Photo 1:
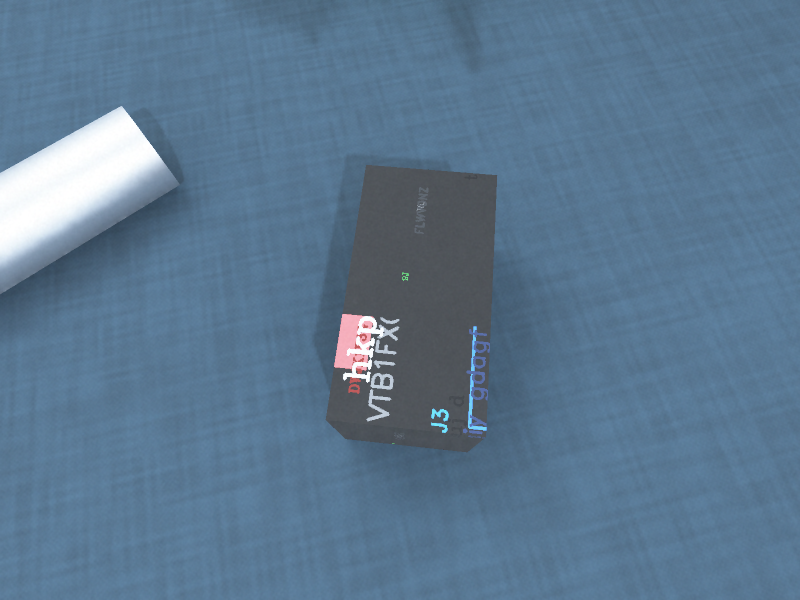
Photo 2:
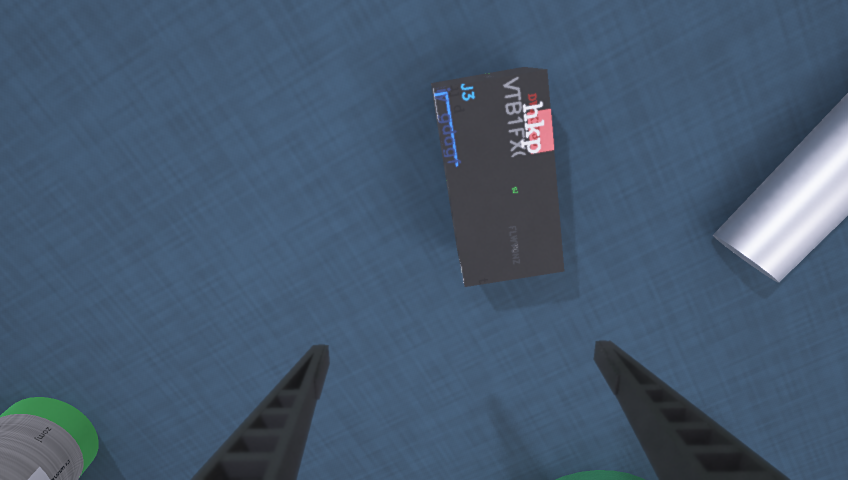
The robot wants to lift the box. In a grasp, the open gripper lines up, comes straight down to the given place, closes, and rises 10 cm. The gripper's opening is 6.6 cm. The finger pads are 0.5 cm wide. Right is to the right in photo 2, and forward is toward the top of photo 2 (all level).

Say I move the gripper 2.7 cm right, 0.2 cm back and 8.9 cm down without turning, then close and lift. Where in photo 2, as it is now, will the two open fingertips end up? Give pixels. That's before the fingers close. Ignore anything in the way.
(430, 241) and (591, 239)

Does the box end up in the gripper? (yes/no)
no
